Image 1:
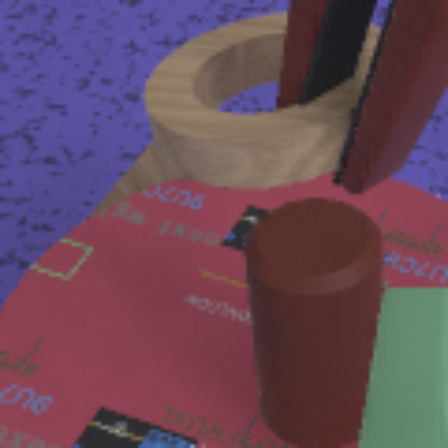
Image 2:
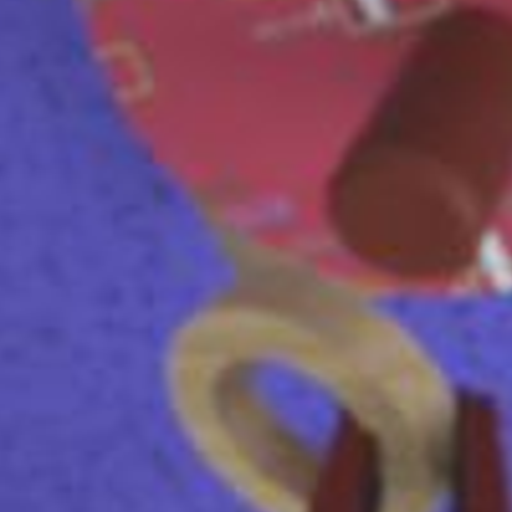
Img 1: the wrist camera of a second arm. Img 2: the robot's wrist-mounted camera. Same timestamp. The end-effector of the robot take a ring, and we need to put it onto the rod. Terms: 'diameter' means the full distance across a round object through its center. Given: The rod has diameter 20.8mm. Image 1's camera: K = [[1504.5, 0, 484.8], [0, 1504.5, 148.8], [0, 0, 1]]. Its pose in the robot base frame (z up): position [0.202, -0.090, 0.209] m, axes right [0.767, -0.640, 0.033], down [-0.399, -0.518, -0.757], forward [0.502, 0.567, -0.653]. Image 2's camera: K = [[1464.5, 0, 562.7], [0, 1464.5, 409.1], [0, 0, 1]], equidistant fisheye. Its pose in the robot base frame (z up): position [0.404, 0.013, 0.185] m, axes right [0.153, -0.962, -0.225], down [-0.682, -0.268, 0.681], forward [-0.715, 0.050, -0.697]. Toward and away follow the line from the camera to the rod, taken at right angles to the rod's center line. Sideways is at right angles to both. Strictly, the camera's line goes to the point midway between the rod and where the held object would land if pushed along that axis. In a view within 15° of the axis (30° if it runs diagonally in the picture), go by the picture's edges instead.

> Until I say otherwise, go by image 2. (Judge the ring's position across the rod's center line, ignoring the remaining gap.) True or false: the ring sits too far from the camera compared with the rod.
True

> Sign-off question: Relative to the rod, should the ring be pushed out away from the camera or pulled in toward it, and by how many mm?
In toward the camera, 4.2 mm

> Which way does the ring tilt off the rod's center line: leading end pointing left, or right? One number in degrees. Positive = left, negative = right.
-11
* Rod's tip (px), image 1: (313, 235)
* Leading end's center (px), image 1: (280, 119)
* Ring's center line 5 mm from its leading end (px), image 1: (273, 87)
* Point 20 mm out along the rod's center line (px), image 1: (307, 134)
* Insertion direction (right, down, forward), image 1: [-0.03, 0.76, 0.65]
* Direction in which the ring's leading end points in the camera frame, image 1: [0.11, 0.83, 0.54]
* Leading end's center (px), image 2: (330, 392)
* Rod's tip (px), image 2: (398, 226)
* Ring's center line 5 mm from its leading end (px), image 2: (306, 420)
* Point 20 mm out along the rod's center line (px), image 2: (344, 332)
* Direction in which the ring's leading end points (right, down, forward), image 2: [0.42, -0.63, 0.66]
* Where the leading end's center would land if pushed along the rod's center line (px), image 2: (398, 254)
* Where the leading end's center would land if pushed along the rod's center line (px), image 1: (290, 250)

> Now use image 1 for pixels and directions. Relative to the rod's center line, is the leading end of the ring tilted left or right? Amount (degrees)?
7° right

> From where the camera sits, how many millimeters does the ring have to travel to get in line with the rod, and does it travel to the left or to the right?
3.6 mm, to the right

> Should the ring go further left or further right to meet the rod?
right
